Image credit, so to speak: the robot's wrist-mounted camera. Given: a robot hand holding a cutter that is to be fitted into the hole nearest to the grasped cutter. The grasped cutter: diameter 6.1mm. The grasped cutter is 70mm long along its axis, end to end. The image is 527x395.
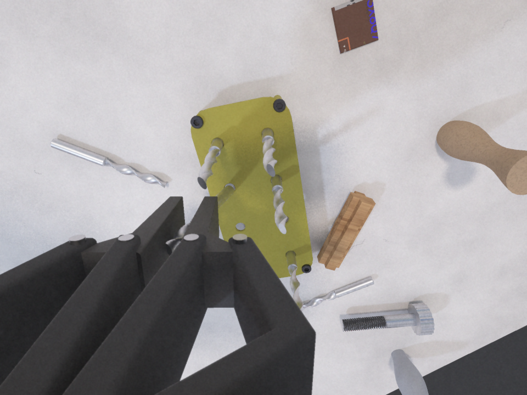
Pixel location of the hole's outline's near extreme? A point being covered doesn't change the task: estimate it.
(230, 183)
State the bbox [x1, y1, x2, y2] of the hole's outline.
[224, 183, 235, 193]
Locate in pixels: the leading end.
(229, 189)
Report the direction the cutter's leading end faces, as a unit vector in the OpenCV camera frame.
[0.24, -0.36, 0.90]
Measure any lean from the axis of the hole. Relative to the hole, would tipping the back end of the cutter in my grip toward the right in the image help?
Yes
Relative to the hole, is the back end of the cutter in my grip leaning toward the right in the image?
No
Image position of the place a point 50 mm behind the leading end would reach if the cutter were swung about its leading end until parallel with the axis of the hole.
(220, 238)
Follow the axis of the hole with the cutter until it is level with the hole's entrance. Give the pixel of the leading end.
(229, 188)
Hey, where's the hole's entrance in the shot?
(229, 188)
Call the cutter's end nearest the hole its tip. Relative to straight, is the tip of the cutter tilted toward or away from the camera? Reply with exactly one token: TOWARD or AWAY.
AWAY
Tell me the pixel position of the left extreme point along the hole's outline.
(224, 187)
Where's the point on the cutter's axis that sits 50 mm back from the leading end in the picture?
(191, 227)
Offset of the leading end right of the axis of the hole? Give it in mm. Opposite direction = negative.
0.0
